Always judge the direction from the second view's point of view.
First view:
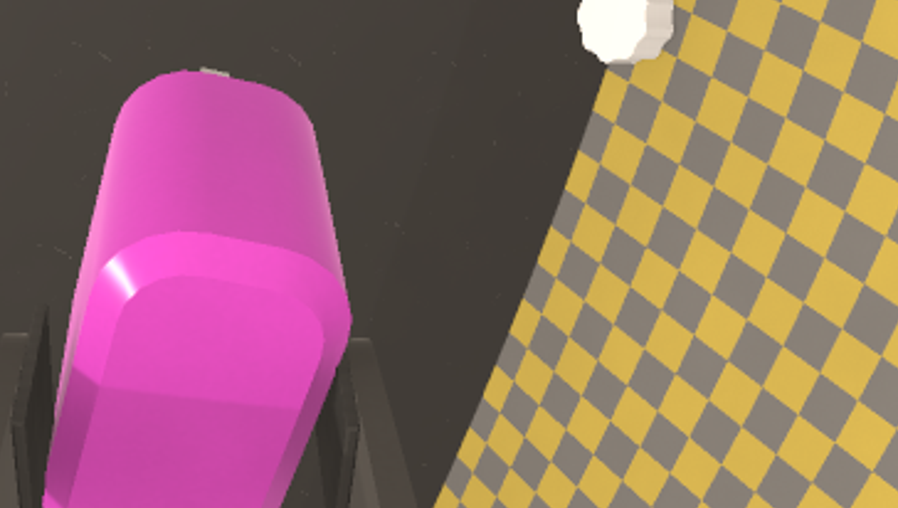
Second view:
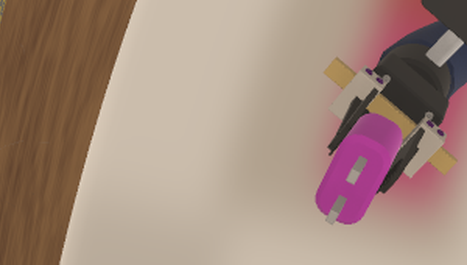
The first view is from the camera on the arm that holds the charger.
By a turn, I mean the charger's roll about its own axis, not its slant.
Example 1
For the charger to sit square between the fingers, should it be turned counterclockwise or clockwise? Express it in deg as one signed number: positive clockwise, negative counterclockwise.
12.8
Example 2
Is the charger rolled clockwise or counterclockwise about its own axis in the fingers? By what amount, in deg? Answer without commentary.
12.8 degrees counterclockwise
